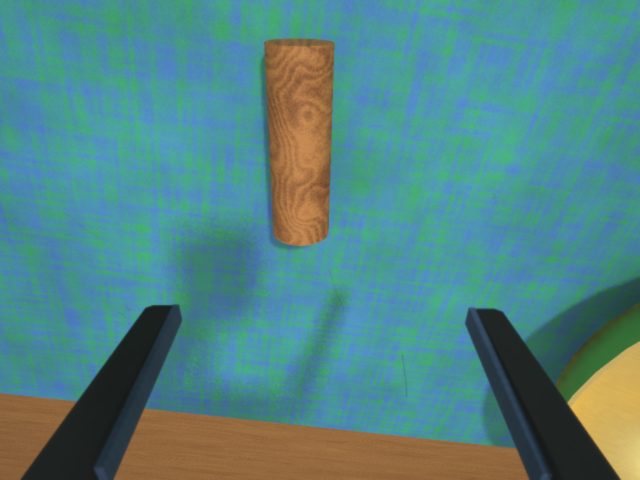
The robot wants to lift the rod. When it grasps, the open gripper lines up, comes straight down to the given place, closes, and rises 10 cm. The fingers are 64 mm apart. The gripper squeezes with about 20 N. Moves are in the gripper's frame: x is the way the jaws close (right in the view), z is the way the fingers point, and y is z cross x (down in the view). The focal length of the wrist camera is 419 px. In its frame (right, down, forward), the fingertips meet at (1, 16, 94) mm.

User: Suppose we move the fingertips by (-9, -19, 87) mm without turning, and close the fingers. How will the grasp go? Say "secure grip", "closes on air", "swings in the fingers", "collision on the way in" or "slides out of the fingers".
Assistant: secure grip
